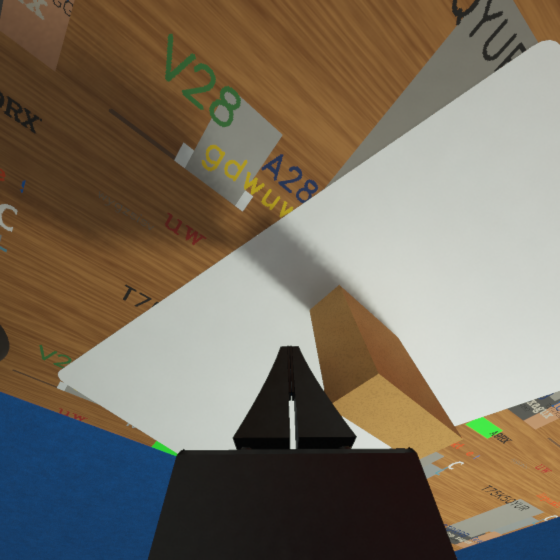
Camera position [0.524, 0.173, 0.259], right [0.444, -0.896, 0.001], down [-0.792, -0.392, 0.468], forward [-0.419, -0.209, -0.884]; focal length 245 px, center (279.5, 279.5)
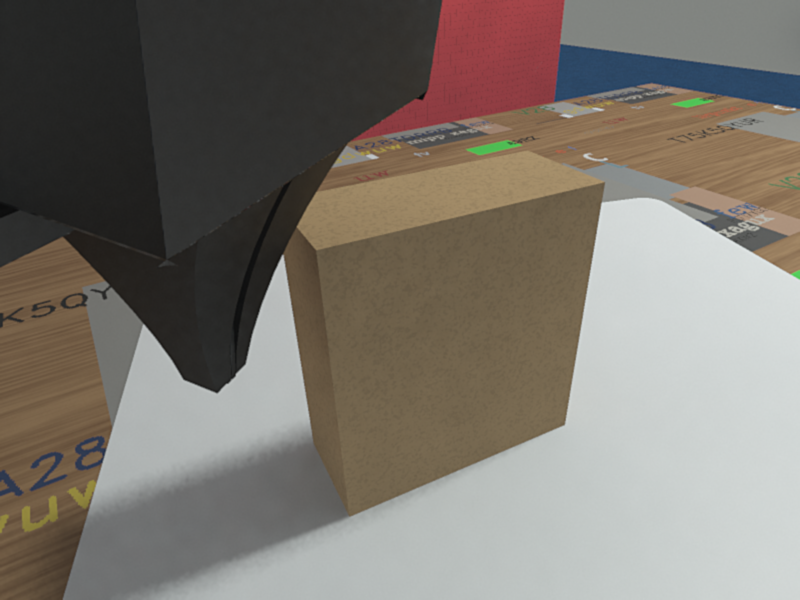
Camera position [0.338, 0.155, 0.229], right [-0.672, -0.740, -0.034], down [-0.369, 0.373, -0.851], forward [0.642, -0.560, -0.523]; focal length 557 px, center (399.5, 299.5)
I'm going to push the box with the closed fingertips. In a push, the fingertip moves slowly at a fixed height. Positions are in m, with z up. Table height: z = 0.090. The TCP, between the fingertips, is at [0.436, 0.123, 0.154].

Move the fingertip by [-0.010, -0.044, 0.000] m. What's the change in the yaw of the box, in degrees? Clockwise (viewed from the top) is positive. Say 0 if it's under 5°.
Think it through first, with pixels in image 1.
The push goes from [289, 349] to [344, 383].
In image 1, it goes mostly right.
The center of mass is at [372, 363]. Projected to the push's height, it's at [382, 387].
The push's line passes below the center of mass.
Pushing right, below the center of mass, turns it counterclockwise.
Answer: -18

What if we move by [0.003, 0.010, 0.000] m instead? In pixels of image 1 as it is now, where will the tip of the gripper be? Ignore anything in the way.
[275, 340]

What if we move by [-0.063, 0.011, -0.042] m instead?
[241, 359]
